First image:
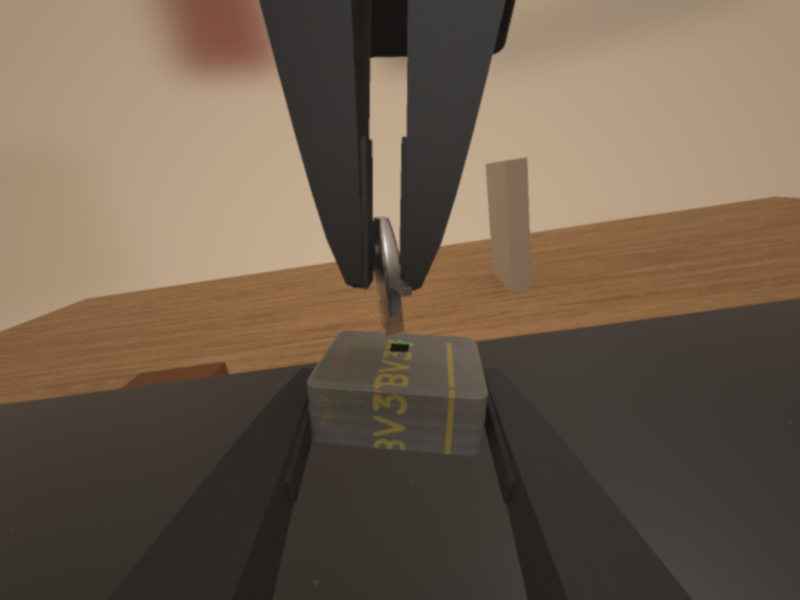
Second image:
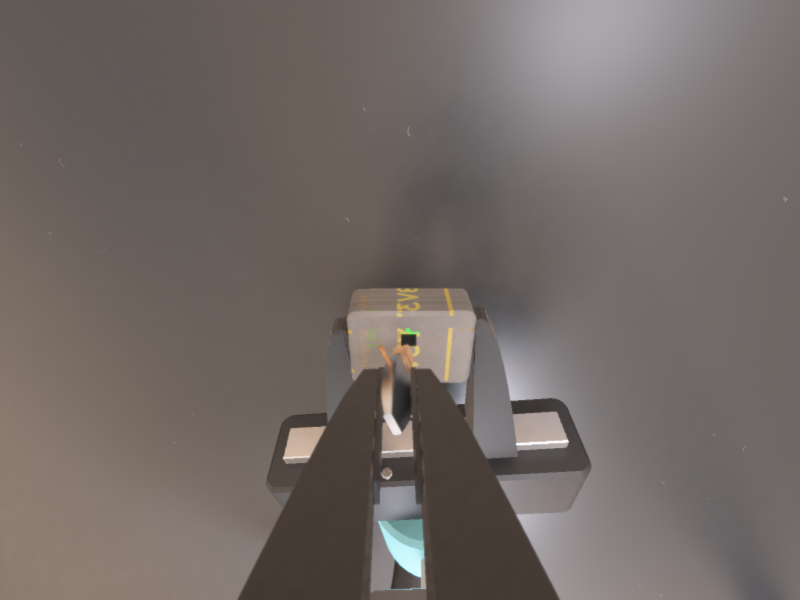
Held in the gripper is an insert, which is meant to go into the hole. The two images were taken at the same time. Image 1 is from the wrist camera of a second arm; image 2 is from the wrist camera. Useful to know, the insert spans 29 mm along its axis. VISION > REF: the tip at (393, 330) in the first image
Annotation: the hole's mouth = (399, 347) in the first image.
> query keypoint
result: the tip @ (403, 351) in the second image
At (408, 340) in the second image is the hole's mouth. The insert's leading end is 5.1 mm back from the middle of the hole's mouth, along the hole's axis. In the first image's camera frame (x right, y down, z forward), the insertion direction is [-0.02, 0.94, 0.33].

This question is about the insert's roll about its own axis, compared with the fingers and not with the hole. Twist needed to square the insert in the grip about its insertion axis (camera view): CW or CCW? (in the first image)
CW

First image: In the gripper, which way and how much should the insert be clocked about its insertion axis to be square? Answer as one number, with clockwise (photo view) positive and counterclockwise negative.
22°

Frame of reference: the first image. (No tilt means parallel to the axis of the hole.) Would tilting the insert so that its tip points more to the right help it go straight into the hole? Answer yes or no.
no

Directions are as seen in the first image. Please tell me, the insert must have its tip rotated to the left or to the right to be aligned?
To the left.

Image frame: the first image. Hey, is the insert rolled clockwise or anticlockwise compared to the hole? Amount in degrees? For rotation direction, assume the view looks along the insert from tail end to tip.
Anticlockwise, 22°

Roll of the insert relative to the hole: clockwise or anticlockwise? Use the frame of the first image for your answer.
Anticlockwise

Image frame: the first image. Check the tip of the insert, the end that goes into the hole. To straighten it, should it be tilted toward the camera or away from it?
Away from it

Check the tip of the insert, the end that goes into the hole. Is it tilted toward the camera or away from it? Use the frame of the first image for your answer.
Toward the camera

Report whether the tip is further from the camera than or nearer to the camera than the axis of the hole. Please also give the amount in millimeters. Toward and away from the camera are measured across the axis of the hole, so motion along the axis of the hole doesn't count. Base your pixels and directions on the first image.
Nearer, 0.5 mm
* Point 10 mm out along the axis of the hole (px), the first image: (400, 312)
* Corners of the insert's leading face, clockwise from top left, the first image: (382, 329), (399, 325), (404, 332), (386, 335)
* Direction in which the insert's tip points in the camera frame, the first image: [0.09, 0.95, 0.30]
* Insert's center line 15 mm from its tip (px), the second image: (398, 385)
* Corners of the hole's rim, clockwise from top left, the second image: (401, 333), (416, 333), (416, 346), (401, 346)
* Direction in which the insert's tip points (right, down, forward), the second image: [0.10, -0.48, 0.87]
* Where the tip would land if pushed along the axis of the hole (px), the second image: (403, 342)
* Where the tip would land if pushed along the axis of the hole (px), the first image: (392, 348)
